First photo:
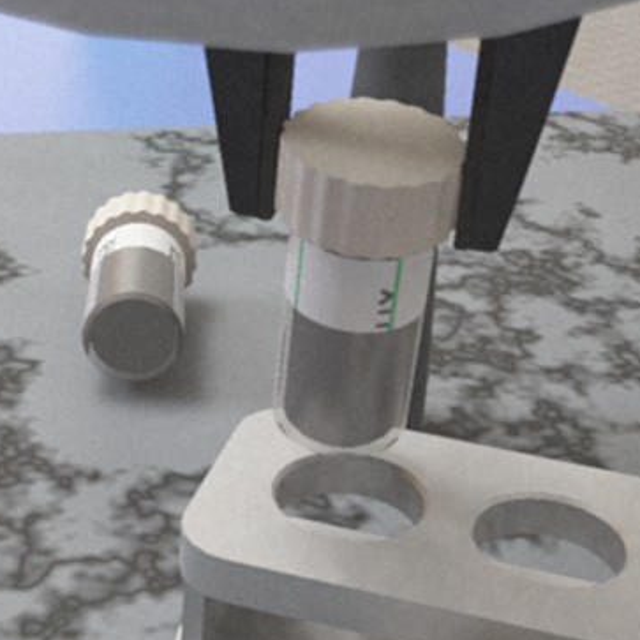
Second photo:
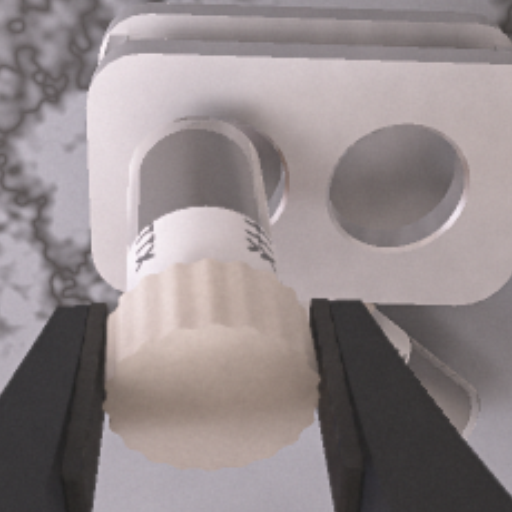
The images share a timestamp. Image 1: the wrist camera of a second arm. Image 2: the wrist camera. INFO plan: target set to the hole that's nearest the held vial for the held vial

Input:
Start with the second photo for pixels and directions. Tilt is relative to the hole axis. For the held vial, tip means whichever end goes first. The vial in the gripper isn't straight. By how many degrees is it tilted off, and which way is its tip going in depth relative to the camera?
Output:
8°, tip toward the camera
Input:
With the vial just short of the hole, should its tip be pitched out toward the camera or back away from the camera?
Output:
Back away from the camera
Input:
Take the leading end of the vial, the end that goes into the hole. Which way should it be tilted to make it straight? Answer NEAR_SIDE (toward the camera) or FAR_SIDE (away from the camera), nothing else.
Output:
FAR_SIDE
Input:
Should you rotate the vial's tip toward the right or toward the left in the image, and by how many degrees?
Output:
Toward the right, 2°
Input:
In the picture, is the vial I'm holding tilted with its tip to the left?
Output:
Yes
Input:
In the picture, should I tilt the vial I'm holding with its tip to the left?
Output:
No
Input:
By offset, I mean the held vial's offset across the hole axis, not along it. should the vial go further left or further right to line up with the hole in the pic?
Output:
further right
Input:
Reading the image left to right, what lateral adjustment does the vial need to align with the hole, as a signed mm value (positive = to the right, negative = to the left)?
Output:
+3.6 mm
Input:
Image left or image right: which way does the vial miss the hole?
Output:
Image left
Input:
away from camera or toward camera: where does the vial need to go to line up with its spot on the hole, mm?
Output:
away from camera, 6.5 mm
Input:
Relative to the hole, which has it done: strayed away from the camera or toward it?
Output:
toward
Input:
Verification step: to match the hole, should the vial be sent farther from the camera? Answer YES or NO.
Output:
YES
